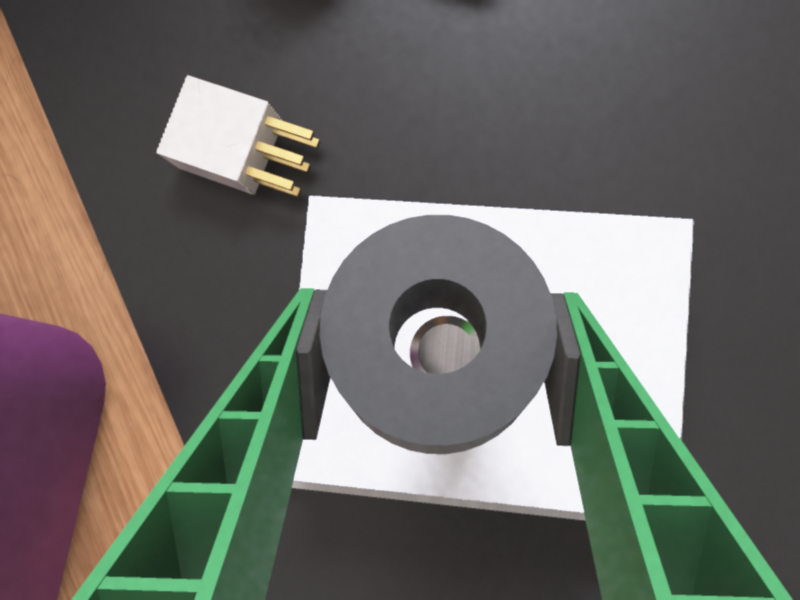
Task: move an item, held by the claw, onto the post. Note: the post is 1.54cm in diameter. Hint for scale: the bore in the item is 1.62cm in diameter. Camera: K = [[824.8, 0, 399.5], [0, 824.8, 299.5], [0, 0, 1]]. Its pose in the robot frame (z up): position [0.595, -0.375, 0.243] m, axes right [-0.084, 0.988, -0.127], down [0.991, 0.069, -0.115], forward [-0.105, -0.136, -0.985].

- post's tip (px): x=446, y=352
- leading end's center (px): x=437, y=349
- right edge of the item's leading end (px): x=541, y=350
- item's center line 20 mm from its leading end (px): x=437, y=326
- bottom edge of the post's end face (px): x=446, y=380
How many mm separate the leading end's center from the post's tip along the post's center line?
Unclear when looking along the axis: probably 7 to 25 mm. A look from the side would help.
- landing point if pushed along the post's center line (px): x=441, y=352
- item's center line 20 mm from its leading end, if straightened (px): x=427, y=342
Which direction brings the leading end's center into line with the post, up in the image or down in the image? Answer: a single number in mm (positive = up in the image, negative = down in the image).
0.0
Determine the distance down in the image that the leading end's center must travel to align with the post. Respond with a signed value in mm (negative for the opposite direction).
0.0
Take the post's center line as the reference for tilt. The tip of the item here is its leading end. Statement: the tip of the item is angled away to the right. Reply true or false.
false
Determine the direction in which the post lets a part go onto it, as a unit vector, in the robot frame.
[0.00, 0.00, -1.00]
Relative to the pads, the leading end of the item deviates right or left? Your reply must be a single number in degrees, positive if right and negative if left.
0
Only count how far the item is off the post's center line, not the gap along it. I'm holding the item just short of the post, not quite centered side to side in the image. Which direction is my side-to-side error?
Leftward.
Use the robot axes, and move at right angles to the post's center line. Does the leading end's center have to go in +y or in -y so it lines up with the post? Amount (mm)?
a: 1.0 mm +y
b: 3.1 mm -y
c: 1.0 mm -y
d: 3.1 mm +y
a
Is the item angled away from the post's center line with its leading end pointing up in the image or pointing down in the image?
down
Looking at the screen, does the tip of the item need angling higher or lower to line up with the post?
Higher
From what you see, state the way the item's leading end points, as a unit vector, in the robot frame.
[0.15, -0.07, -0.99]
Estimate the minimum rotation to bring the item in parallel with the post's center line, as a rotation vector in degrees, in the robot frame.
[4, 8, 0]
